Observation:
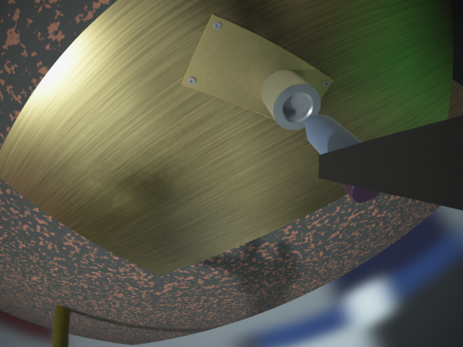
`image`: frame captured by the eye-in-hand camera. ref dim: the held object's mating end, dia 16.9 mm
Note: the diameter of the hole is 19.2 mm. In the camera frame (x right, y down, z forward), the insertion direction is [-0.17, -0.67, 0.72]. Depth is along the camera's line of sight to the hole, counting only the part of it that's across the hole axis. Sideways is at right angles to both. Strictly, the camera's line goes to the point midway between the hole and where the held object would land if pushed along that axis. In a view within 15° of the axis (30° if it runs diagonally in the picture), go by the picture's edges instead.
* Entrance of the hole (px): (297, 107)
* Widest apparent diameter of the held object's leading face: 17 px
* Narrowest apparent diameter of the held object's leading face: 14 px
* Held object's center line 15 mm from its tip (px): (326, 135)
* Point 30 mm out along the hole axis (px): (320, 133)
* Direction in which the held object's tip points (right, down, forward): [-0.18, -0.59, 0.79]
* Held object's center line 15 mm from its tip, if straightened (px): (325, 138)
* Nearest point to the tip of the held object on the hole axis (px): (315, 128)
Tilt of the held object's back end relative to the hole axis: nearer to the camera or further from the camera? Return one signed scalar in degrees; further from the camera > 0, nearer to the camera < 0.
-4
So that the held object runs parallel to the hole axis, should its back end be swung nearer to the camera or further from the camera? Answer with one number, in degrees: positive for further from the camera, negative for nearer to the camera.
4
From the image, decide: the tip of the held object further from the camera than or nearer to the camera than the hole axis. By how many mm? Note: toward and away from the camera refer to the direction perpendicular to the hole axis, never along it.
4.3 mm nearer
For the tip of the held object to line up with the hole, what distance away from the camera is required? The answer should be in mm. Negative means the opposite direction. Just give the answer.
4.3
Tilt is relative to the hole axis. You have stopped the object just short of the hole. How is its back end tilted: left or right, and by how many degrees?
Right, 5°
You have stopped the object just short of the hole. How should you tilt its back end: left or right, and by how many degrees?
Left, 5°
